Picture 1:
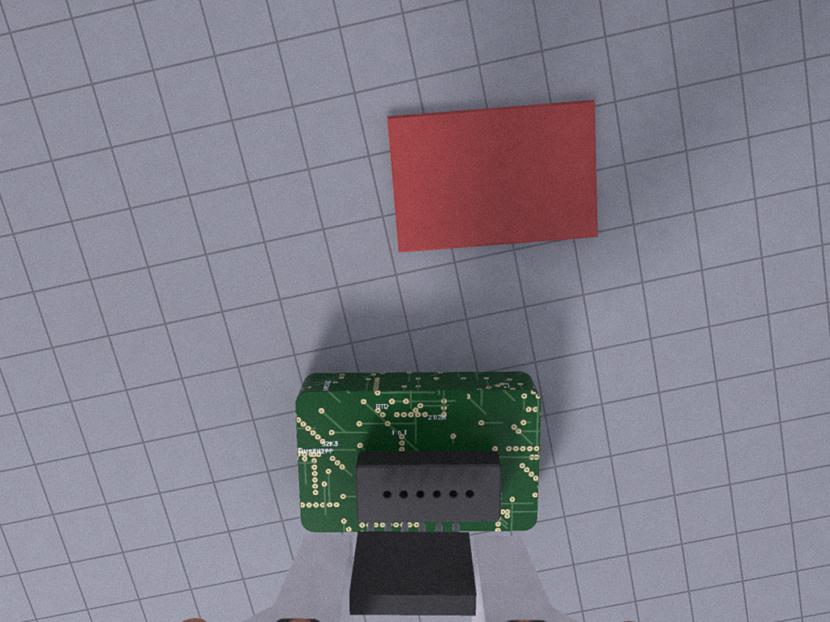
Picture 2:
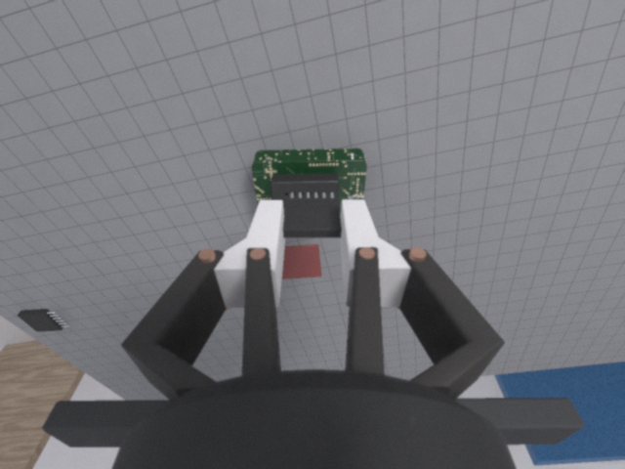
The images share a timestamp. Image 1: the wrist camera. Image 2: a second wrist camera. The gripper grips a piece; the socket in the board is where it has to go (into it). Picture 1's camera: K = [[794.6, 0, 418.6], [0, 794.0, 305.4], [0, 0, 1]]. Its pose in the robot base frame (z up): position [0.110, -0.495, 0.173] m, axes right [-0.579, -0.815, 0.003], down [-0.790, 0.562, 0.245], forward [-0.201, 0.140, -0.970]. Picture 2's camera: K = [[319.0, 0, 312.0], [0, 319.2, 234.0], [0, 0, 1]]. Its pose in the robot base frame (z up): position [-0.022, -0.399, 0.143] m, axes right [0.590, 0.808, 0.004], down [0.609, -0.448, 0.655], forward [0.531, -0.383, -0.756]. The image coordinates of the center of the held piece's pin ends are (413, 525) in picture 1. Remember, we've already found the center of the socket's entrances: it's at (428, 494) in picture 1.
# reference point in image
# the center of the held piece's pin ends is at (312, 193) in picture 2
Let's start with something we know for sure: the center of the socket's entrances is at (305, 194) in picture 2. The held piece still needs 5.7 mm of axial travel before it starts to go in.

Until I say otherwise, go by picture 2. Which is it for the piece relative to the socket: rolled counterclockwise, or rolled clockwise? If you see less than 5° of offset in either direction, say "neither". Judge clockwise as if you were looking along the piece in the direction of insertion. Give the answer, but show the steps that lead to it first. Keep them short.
Across its leading end, its midline runs from (291, 193) to (332, 193)
Matched to the socket, that would run from (291, 194) to (333, 193)
So it's rolled about 1° clockwise
Final answer: neither
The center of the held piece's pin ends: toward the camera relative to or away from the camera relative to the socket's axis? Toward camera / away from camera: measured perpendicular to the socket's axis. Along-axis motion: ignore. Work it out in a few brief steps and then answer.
Picture 2: leading end at (312, 193), socket at (305, 194)
Picture 1: leading end at (413, 525), socket at (428, 494)
Let g be the gap along the axis, d the offset away from picture 2's camera, and s the offset to the right in picture 2
s ≈ 3.1 mm
In picture 2 it looks -0.3 mm out along the axis: 0.56 g + 0.83 d - 0.02 s = -0.3
In picture 1 it looks 6.1 mm out along the axis: 0.46 g - 0.89 d - 0.05 s = 6.1
Solving: g = 5.7 mm, d = -4.1 mm
Final answer: Toward
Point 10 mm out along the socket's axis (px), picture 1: (429, 518)
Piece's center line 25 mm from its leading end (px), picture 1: (412, 597)
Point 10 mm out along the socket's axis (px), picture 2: (304, 207)
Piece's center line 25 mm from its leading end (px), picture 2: (312, 230)
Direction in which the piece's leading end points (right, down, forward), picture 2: [0.00, -0.65, 0.76]
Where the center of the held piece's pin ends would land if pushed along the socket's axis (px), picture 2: (312, 186)
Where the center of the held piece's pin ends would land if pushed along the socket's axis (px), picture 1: (413, 511)
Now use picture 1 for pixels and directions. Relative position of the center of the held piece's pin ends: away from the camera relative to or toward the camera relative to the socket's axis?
Away
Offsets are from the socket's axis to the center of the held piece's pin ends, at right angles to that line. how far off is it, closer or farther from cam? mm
farther, 4.0 mm
